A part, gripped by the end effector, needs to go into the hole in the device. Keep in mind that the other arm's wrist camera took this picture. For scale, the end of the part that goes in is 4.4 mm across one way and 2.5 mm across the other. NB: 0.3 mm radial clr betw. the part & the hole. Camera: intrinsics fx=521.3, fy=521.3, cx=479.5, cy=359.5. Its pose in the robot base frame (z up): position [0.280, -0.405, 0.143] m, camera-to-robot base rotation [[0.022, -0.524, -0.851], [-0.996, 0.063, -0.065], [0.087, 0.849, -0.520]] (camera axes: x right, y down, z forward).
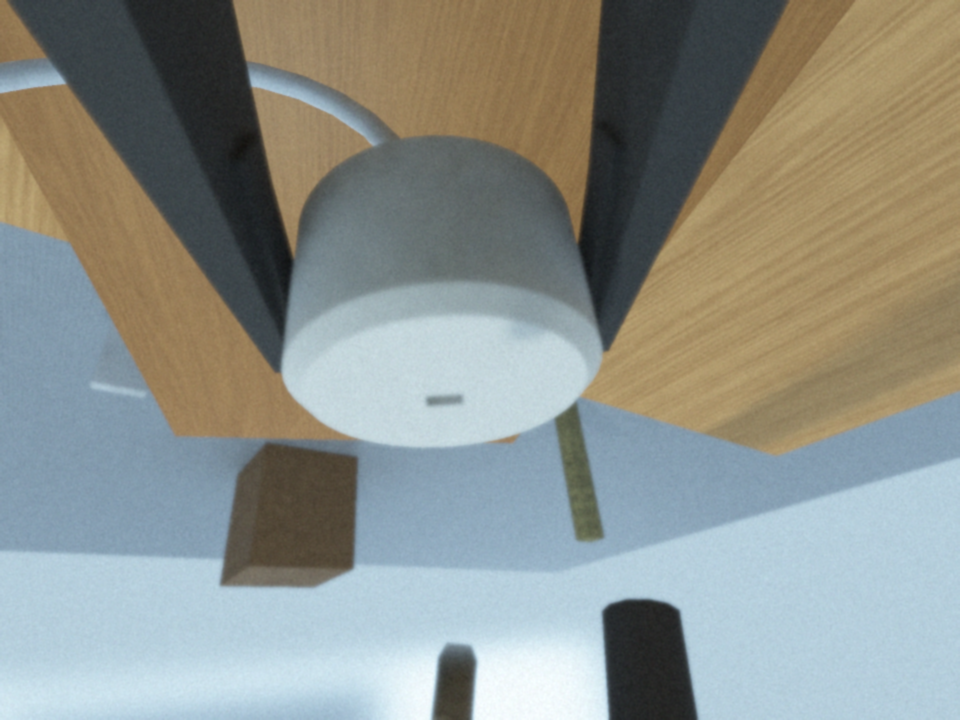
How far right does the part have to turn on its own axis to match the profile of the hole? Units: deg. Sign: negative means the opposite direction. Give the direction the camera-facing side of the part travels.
-2

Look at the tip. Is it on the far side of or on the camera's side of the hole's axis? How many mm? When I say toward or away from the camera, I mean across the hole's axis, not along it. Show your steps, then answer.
Tip at [459, 645], hole at [444, 400]
Gap along the axis ≈ 28.7 mm
Pushed straight in, it lands at [444, 413]
Its miss has a component of 12.6 px away from the camera
Scale that way ≈ 3.12 px/mm
Offset = 12.6 / 3.12 = 4.0 mm
Answer: 4.0 mm to the far side

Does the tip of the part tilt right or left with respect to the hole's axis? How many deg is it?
10° right

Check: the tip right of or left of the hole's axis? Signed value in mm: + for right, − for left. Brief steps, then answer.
Tip at [459, 645], hole at [444, 400]
Gap along the axis ≈ 28.7 mm
Pushed straight in, it lands at [444, 413]
Its miss has a component of 0.8 px left
Scale that way ≈ 7.32 px/mm
Offset = 0.8 / 7.32 = 0.1 mm
Answer: -0.1

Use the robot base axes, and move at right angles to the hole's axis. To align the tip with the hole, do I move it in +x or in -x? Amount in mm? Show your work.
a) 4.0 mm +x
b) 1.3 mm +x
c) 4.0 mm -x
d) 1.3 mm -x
Move right ≈ 0.1 mm, along [-0.01, -1.00, 0.00]
Move away from the camera ≈ -4.0 mm, along [-1.00, 0.01, -0.02]
x: 0.1 × -0.01 + -4.0 × -1.0 = 4.0 mm
Answer: a

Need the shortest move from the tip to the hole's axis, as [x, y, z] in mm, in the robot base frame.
[4.0, -0.1, 0.1]

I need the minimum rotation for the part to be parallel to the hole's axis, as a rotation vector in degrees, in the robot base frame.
[10, -13, 0]

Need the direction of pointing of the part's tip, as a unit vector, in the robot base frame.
[-0.20, -0.17, -0.96]

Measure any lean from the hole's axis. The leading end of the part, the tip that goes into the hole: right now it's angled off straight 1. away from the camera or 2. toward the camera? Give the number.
1

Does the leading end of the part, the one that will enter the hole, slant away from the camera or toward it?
away

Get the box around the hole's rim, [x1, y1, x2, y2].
[425, 393, 463, 406]

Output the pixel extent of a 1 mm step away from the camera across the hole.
3.3

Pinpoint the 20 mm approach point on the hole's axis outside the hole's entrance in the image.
[454, 557]

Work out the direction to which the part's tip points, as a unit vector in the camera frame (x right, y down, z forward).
[0.08, -0.72, 0.69]

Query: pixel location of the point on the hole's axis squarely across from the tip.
[459, 644]

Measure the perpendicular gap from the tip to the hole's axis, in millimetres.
4.0
